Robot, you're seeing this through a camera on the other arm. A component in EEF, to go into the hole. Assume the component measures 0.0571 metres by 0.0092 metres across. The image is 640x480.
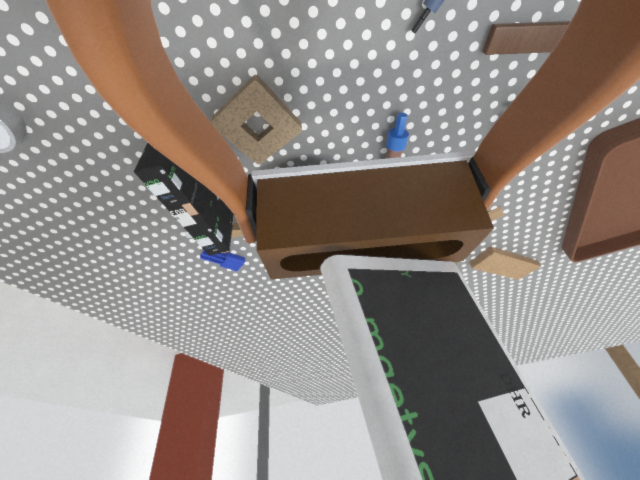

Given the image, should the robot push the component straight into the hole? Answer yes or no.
No. Tilt the component's back end 11.0° left and 5.4° farther from the camera, pivoting on its leading end. Turn it 28.8° counterclockwise, as seen from its back end. Shift the component 7.1 mm left and 4.4 mm closer to the camera. Then slide it straight in.
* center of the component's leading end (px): (394, 265)
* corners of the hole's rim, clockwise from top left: (277, 256), (469, 238), (453, 256), (283, 272)
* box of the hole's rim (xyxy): [277, 238, 469, 272]
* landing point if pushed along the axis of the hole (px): (392, 257)
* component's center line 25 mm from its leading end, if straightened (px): (410, 340)
